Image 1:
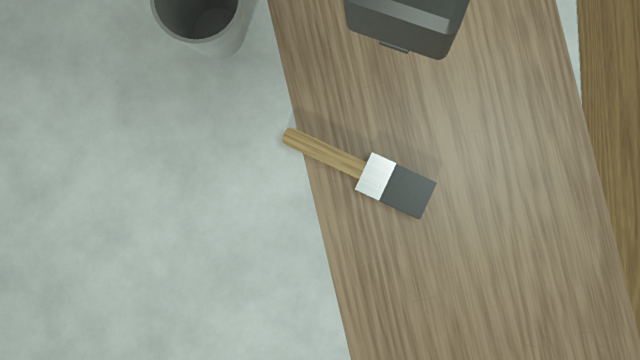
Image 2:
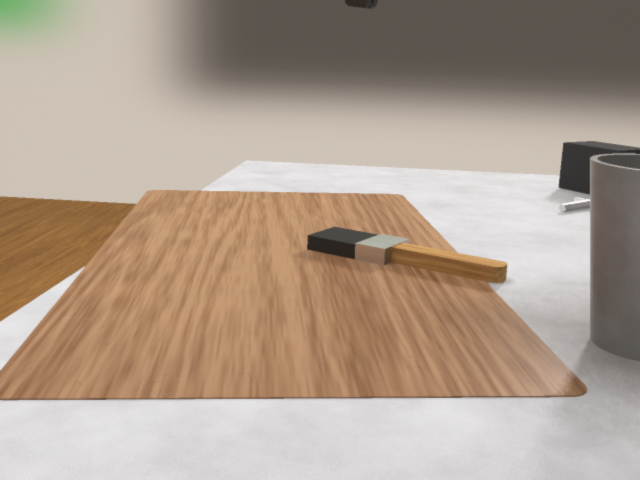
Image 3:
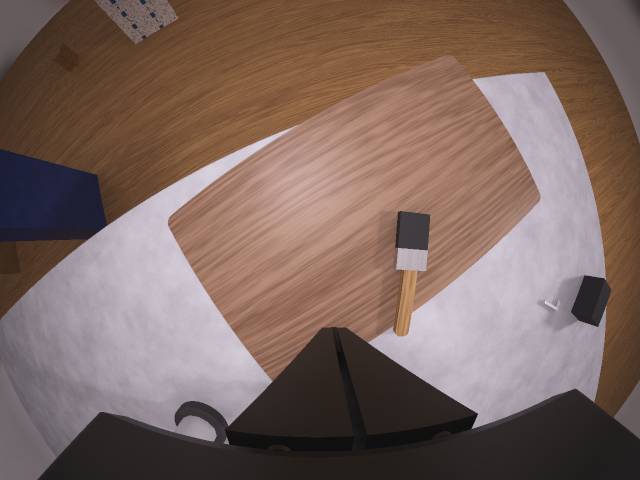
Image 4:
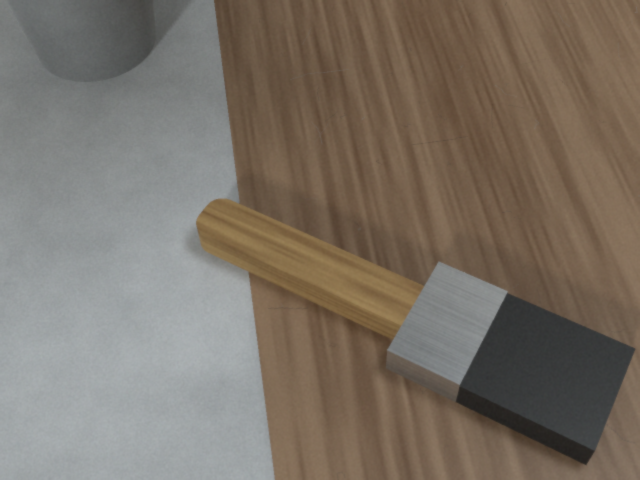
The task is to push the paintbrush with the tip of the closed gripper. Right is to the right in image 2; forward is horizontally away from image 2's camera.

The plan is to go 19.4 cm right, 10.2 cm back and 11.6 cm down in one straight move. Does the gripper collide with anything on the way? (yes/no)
yes
